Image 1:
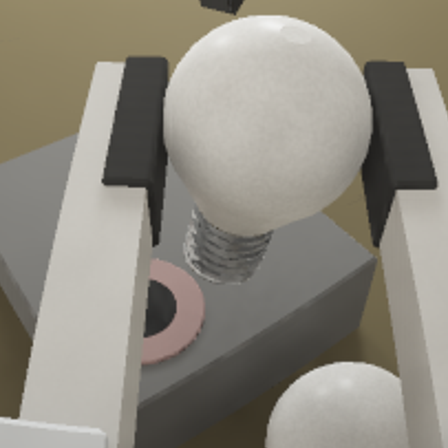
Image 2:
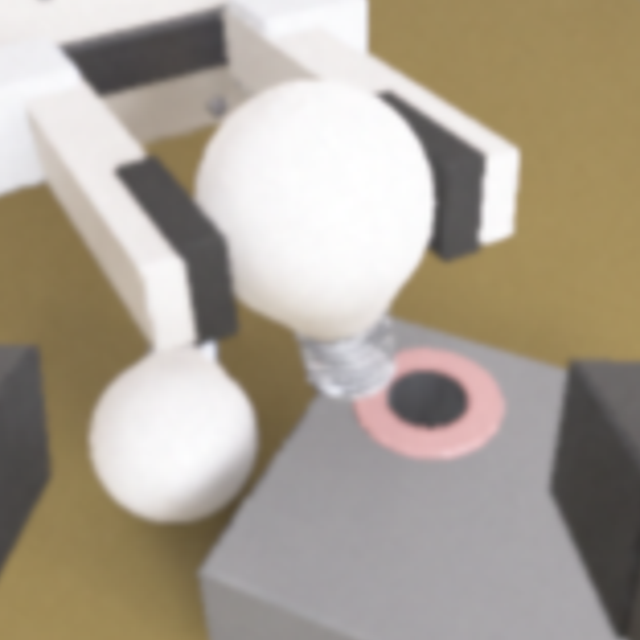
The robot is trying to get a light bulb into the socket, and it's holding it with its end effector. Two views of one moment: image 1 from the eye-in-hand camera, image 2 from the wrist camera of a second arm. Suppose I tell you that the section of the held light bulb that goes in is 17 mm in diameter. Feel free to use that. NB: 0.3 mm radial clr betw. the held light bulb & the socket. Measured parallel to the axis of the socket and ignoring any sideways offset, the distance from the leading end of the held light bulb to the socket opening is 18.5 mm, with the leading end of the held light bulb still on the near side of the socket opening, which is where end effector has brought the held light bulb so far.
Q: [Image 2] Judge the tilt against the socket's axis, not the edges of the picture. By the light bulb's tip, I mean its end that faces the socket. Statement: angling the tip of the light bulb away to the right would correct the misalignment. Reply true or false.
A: false
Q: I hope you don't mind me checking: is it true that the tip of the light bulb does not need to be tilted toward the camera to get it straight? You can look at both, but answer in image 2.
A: No
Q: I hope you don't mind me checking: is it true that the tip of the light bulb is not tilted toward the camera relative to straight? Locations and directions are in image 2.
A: Yes
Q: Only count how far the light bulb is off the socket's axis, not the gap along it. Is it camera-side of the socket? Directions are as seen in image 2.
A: Yes.
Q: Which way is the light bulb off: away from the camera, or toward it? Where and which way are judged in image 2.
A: toward
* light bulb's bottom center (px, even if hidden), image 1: [221, 255]
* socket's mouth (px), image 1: [139, 307]
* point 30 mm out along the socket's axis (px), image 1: [126, 221]
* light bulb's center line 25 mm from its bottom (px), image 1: [249, 173]
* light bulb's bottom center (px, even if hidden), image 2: [352, 367]
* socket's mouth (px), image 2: [427, 398]
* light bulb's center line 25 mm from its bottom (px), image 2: [328, 269]
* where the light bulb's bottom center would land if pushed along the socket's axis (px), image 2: [350, 434]
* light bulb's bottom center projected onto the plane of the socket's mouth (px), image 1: [220, 305]
